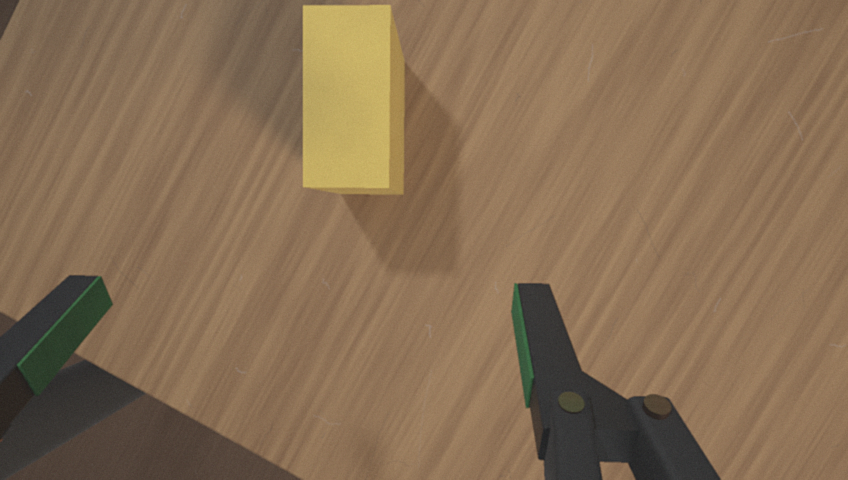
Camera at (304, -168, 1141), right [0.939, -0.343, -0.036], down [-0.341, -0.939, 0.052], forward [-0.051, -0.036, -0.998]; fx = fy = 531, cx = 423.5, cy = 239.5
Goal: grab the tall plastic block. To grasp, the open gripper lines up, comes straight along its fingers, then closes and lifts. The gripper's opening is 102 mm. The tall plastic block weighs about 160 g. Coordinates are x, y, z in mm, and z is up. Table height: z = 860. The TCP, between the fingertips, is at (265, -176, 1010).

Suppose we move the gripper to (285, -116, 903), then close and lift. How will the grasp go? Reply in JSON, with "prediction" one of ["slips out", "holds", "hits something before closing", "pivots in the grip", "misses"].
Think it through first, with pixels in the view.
Open fingertips: (250, 115) and (479, 116)
Their height above the table: 43 mm
Way in: clear.
The fingers overlap it by 40 mm from their tips.
Width at the pads: 32 mm
Once gripped, the pads press on it head-on.
Weight: about 160 g
Center of mass: (361, 115)
The pads can hold that.
Answer: {"prediction": "holds"}

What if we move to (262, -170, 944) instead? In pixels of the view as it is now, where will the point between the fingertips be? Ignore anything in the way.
(340, 255)

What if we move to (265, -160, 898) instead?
(357, 224)

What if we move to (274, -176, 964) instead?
(368, 263)

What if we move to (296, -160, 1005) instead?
(405, 190)

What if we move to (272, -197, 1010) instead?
(365, 363)

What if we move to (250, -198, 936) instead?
(341, 331)

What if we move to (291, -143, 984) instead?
(372, 147)
